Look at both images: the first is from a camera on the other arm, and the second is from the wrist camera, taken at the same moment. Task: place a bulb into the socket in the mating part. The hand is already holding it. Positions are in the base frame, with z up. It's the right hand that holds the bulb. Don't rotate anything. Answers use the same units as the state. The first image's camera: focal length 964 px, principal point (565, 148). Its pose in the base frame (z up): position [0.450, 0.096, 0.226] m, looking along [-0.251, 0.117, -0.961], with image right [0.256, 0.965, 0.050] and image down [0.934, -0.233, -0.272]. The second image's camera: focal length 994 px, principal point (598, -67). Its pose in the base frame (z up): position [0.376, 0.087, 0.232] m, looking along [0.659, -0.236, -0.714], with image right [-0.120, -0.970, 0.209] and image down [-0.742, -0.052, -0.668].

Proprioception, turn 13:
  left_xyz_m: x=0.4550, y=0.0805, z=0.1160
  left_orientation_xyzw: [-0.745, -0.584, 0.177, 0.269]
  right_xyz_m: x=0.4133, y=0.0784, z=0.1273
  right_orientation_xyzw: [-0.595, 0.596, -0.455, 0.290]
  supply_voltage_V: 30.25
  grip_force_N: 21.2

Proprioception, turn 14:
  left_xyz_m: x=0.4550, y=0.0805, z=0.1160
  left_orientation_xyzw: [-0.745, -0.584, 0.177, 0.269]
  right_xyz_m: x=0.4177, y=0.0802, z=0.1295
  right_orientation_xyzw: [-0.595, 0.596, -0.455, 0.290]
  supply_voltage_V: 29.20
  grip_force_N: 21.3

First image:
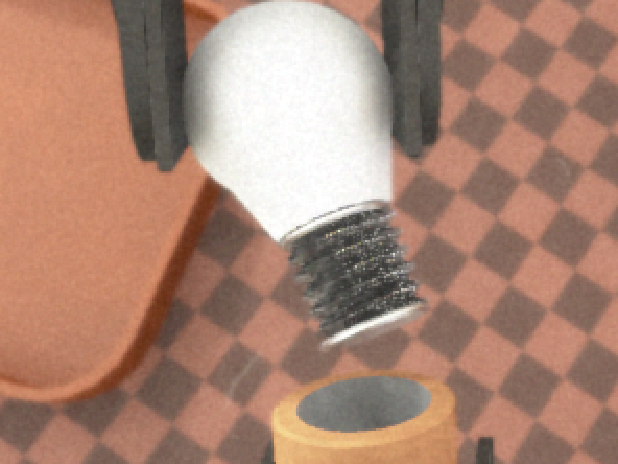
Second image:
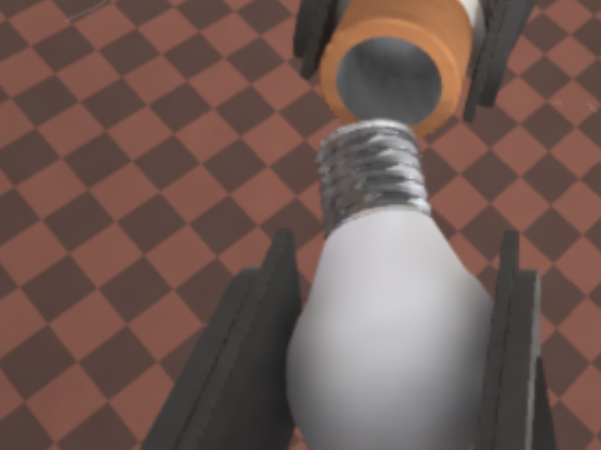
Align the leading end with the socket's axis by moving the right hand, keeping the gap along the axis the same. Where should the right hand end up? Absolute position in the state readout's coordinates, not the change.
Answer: x=0.4199, y=0.0790, z=0.1348
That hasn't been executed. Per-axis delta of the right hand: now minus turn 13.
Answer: x=0.0044, y=0.0018, z=0.0022
